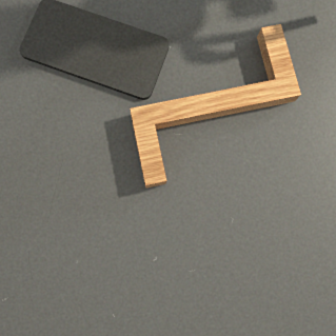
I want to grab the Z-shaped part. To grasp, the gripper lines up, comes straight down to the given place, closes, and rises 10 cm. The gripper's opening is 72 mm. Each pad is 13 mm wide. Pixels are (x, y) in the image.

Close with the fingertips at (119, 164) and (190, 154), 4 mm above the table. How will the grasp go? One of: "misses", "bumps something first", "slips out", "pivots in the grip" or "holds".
holds
